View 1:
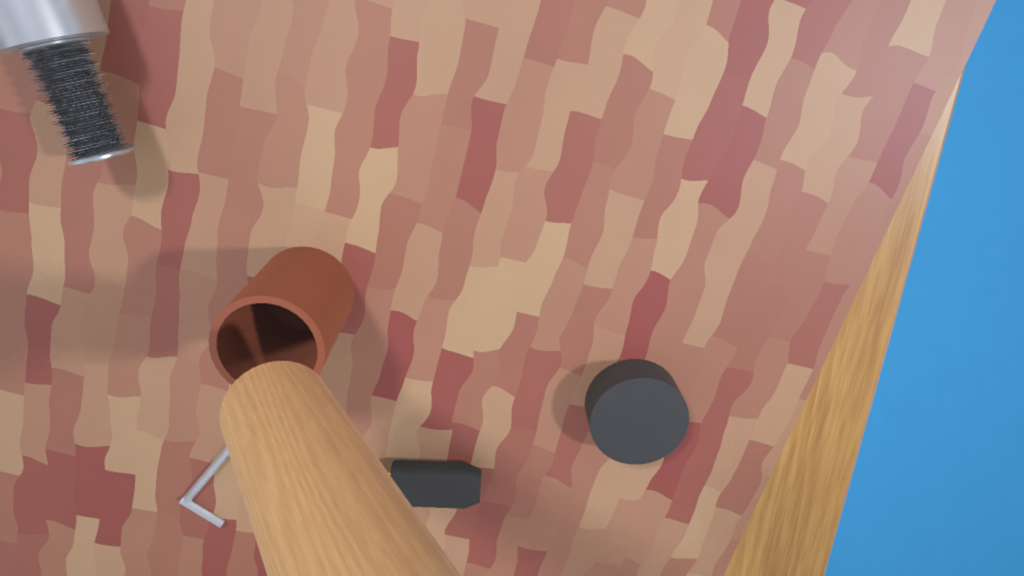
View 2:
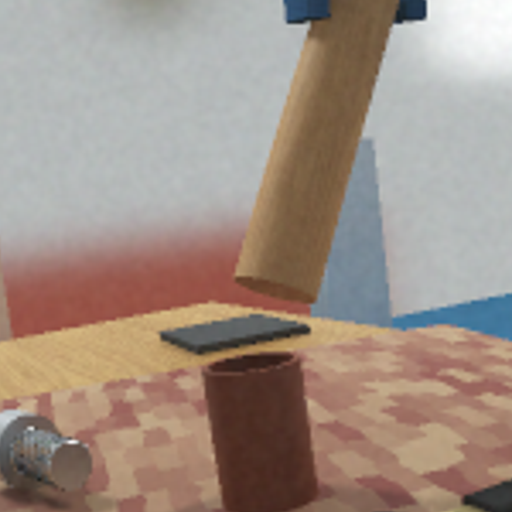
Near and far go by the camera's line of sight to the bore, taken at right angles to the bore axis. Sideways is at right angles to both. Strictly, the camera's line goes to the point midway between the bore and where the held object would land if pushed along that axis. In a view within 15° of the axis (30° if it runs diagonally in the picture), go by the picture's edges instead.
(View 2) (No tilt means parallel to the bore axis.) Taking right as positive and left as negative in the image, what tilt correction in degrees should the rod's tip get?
22°
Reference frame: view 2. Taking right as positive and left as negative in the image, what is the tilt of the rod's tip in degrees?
-22°
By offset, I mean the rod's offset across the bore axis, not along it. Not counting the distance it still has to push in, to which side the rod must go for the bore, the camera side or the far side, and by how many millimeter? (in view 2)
To the far side, 3 mm.
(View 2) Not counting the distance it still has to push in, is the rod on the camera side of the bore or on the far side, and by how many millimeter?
On the camera side, 3 mm.
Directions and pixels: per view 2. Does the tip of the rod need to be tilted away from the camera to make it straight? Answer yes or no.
yes
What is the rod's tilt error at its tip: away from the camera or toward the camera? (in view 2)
The tip is off by 17° toward the camera.
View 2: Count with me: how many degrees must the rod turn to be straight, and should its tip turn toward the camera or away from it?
17 degrees, away from the camera.
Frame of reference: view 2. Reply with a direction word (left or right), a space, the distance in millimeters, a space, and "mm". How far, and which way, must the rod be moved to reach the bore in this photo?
left 11 mm
